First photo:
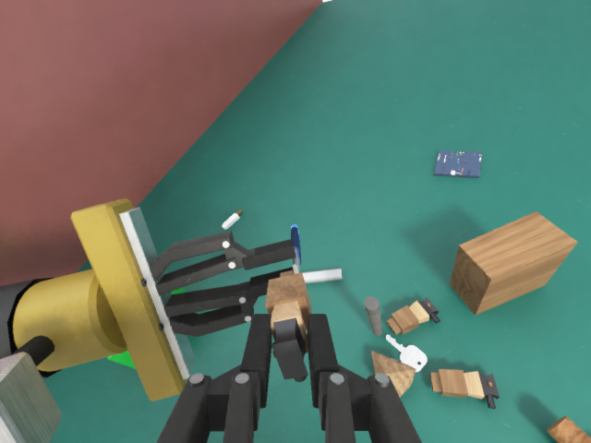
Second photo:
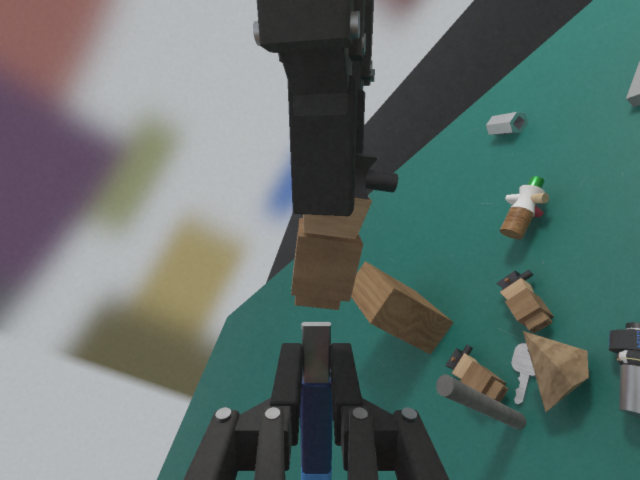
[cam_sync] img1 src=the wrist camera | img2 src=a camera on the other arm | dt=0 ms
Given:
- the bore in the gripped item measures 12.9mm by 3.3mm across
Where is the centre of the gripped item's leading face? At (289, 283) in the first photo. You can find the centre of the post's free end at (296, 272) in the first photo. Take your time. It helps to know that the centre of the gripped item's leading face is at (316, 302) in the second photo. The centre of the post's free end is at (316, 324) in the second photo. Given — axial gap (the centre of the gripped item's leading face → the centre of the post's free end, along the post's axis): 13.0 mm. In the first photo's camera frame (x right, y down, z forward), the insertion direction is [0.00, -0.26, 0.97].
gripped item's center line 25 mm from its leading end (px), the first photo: (290, 309)
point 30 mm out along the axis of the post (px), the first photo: (296, 295)
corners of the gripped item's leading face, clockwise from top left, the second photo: (294, 295), (337, 299), (339, 310), (294, 305)
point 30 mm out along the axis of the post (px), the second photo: (316, 259)
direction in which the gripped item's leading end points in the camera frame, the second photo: [-0.15, 0.92, 0.37]
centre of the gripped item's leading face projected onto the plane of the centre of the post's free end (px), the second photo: (316, 330)
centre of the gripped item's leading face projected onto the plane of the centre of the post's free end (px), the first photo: (290, 274)
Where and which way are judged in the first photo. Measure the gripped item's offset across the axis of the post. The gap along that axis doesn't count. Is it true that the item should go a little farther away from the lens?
No
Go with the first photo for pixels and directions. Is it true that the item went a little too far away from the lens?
Yes
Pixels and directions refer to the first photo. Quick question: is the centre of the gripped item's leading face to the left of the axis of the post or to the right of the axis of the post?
left
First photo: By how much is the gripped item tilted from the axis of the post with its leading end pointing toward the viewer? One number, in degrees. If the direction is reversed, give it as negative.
8
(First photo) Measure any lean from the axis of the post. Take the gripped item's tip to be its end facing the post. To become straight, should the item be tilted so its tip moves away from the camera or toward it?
It should be tilted so its tip moves away from the camera.
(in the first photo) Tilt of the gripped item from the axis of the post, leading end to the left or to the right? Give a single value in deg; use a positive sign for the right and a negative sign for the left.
-1
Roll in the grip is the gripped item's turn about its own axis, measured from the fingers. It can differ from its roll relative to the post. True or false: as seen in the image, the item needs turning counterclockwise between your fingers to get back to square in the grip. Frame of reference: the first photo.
False
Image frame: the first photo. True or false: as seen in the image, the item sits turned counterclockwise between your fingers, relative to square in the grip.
True
